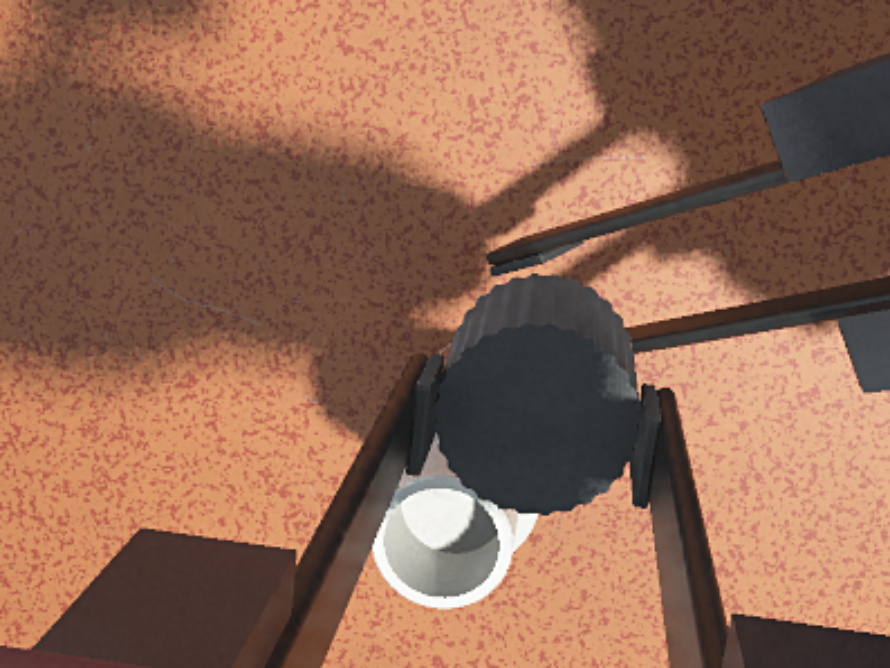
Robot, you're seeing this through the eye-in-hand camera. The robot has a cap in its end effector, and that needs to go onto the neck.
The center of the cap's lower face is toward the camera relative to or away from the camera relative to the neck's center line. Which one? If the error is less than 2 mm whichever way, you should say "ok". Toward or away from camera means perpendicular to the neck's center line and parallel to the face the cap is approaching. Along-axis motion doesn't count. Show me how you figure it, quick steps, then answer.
Leading end at x=542, y=361, neck at x=441, y=543
Gap along the axis ≈ 3.3 mm
Pushed straight on, it lands at x=543, y=356
Its miss has a component of 207.3 px toward the camera
Scale that way ≈ 5.57 px/mm
Offset = 207.3 / 5.57 = 37.2 mm
Answer: toward
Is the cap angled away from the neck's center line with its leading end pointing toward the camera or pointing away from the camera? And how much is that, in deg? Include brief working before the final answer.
Leading end at x=542, y=361
20 mm back along its center line: x=538, y=407
If it were straight, that would be at x=536, y=395
The difference has a component of 11.4 px away from the camera
At about 6.47 px/mm, that's 11.4 / 6.47 = 1.8 mm
Its tail end leans asin(1.8 / 20) = 5° that way, so its leading end points toward the camera
Answer: toward, 5°
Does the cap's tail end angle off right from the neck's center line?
yes
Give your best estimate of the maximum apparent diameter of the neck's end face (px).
137 px
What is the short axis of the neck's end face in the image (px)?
126 px
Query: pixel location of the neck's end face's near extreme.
x=457, y=481
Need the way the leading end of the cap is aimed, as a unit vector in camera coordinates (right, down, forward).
[0.04, -0.29, 0.96]
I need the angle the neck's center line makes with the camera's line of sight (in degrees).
24°
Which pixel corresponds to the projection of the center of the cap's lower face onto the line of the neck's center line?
x=439, y=551
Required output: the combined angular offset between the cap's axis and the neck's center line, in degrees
5°
